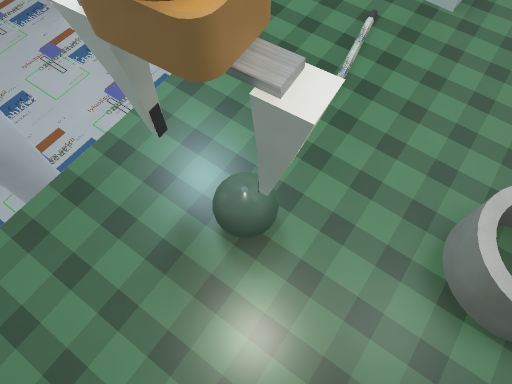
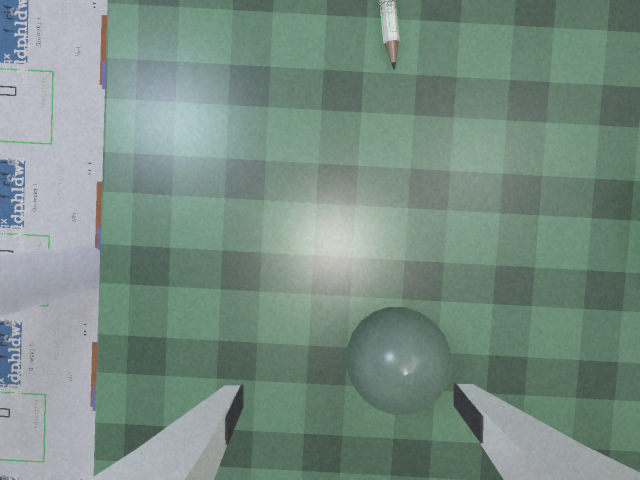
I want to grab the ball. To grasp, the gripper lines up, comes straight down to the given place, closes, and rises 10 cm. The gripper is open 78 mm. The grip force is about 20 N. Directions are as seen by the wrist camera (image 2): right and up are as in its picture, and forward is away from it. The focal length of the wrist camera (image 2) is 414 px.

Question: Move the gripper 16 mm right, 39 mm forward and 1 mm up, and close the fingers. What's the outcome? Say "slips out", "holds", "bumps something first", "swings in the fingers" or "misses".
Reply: holds

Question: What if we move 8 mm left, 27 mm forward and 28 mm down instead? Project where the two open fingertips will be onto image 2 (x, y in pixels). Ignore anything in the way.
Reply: [236, 437] and [415, 436]

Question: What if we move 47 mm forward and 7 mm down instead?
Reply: [261, 373] and [421, 372]

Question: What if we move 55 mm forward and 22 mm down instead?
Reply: [263, 398] and [418, 397]

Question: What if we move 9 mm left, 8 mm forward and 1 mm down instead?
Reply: [223, 389] and [422, 388]

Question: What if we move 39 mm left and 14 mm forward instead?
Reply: [154, 382] and [347, 381]

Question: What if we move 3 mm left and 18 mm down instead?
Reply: [234, 442] and [444, 441]
